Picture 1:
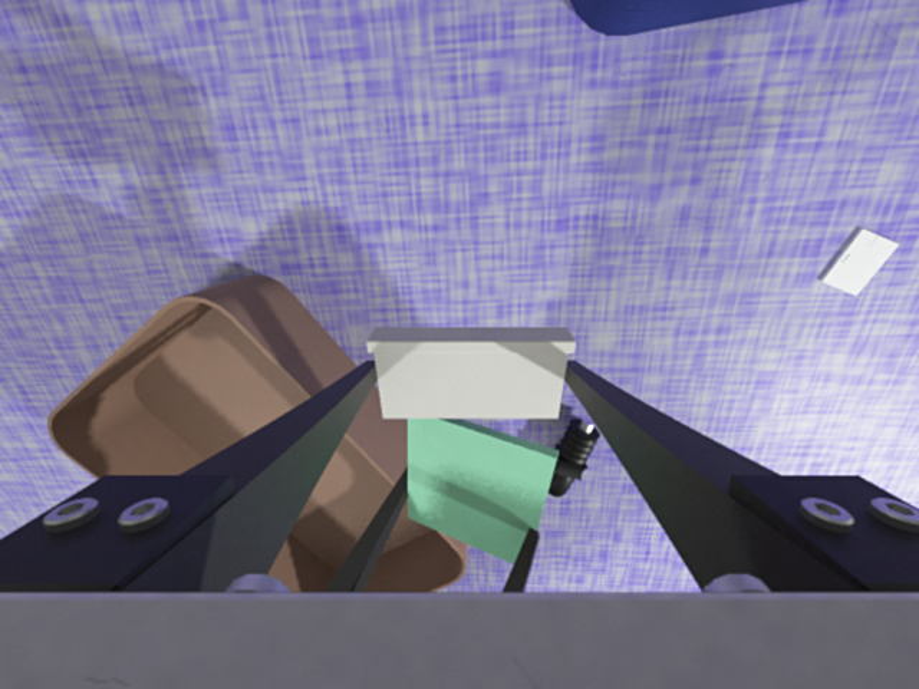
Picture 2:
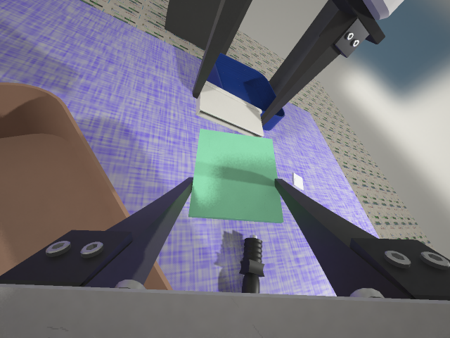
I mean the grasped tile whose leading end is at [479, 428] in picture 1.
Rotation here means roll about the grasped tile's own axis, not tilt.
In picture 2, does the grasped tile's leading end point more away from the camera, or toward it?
Away
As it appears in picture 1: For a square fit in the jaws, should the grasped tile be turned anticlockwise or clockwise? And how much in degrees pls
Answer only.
11 deg clockwise
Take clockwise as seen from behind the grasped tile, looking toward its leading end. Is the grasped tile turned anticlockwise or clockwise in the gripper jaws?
Clockwise
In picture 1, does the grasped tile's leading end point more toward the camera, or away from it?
Toward
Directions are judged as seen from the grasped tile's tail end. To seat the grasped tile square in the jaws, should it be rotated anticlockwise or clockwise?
Anticlockwise
